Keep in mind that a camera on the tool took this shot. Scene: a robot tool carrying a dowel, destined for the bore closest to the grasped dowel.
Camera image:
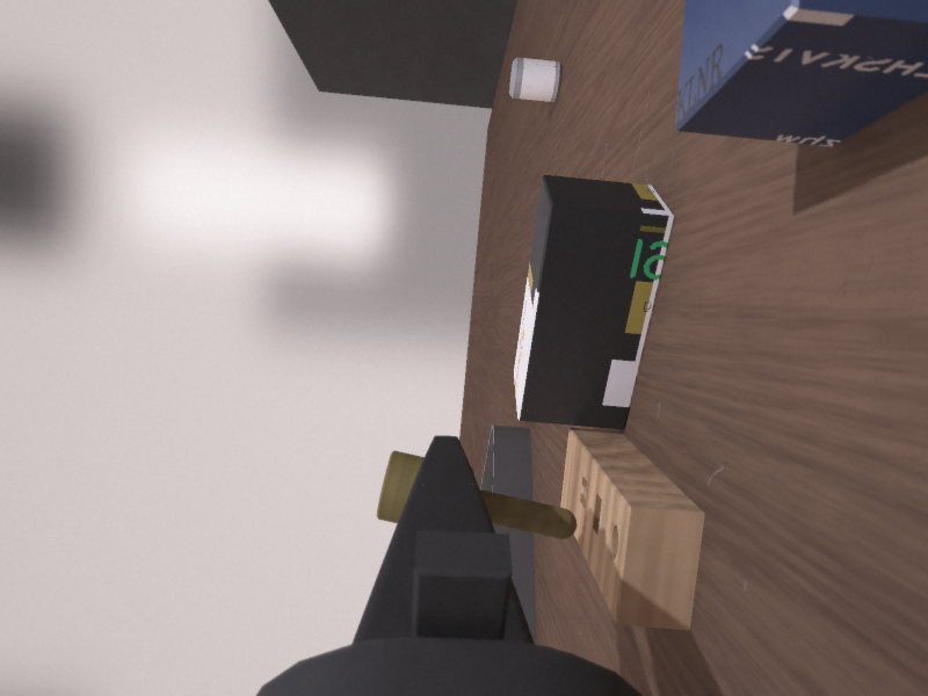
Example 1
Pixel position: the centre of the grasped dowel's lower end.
(576, 526)

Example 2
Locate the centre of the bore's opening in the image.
(613, 540)

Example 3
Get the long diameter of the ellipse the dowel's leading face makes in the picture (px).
14

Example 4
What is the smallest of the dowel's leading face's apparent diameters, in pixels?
3

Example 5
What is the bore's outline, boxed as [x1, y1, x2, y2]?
[609, 524, 617, 557]

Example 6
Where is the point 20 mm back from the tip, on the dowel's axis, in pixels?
(492, 508)

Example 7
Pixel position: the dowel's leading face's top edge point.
(577, 519)

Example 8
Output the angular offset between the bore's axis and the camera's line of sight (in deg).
76

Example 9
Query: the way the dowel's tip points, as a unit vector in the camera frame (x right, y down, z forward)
[0.98, 0.22, 0.01]

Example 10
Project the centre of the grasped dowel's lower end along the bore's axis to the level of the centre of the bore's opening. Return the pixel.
(610, 529)

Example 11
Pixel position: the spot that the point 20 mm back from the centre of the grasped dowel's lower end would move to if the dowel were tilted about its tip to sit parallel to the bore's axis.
(491, 519)

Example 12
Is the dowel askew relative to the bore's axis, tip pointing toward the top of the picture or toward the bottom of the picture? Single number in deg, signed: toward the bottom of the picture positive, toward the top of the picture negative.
+8

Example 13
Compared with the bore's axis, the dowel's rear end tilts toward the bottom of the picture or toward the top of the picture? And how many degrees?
8° up

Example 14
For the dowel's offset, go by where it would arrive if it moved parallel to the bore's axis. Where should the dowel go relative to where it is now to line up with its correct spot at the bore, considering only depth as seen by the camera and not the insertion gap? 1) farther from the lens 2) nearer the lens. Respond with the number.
2

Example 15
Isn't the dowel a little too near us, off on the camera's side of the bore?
No
